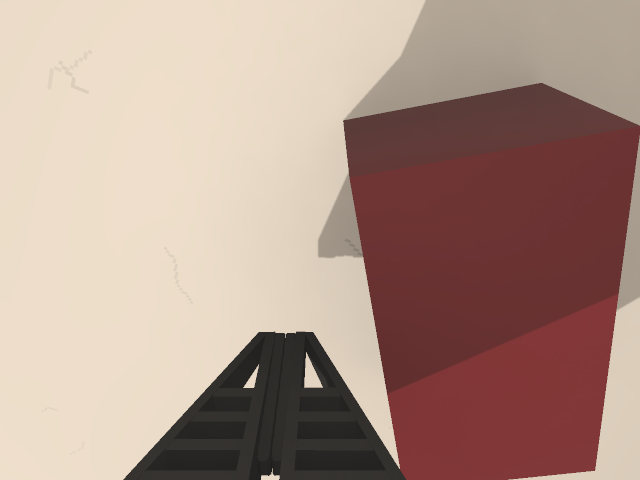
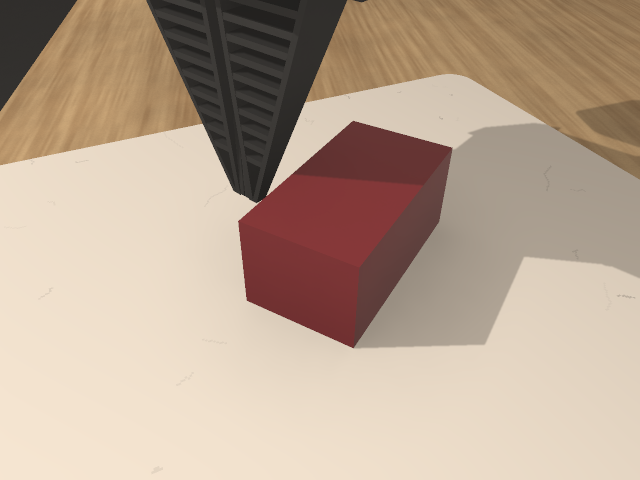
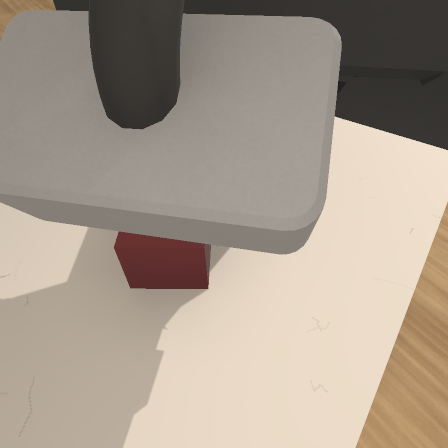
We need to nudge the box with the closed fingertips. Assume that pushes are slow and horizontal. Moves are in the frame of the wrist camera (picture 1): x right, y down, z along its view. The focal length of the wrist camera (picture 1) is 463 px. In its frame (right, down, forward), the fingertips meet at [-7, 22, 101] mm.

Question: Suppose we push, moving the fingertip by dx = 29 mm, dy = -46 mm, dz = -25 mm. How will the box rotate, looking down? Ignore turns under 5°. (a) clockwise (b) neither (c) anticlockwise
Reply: a

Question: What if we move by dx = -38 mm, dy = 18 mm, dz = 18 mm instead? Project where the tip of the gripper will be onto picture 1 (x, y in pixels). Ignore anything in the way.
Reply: [141, 396]

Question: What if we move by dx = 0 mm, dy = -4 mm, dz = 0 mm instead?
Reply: [286, 323]

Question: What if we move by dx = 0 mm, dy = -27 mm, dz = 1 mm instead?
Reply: [286, 218]

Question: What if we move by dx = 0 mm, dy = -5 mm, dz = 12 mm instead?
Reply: [290, 310]
